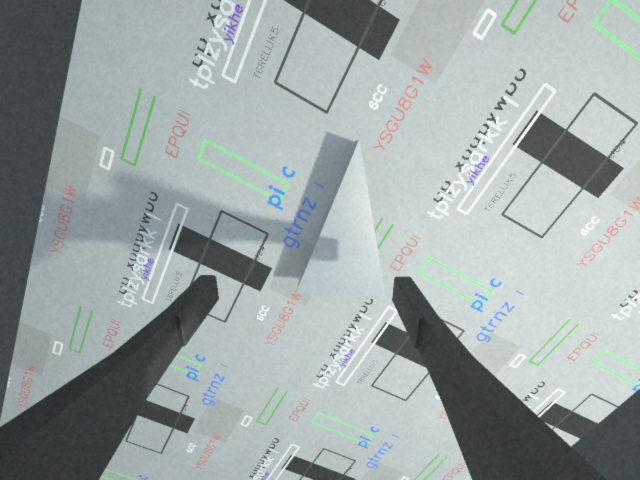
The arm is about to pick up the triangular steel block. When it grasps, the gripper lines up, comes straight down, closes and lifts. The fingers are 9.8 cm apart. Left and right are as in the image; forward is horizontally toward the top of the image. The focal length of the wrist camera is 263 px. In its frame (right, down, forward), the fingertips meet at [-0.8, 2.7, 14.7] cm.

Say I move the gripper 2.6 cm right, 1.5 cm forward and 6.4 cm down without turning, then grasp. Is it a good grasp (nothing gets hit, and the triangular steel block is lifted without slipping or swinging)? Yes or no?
Yes

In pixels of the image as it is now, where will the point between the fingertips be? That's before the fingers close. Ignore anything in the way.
[344, 231]

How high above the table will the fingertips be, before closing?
1.4 cm

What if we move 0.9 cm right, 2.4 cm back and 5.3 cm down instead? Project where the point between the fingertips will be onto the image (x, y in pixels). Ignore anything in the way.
[321, 283]

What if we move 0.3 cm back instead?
[305, 293]

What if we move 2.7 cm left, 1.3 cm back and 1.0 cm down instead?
[262, 299]

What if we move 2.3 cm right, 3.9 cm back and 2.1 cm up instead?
[346, 372]
